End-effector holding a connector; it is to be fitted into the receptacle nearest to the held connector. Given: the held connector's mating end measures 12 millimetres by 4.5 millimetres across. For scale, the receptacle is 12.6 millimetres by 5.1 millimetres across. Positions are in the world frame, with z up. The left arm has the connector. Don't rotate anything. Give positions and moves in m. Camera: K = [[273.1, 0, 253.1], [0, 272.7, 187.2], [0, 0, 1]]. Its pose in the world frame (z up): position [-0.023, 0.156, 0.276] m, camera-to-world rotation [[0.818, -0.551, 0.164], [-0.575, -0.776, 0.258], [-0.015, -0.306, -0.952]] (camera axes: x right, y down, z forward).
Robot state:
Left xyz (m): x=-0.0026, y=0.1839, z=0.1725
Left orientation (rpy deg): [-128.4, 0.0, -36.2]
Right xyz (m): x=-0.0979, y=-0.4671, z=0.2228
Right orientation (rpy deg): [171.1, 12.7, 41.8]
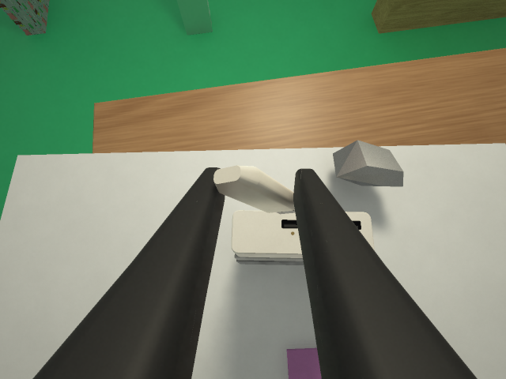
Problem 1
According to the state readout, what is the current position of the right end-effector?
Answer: x=-0.0979, y=-0.4671, z=0.2228
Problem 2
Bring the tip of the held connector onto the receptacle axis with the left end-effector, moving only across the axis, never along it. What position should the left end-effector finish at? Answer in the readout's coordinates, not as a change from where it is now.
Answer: x=-0.0003, y=0.1800, z=0.1725
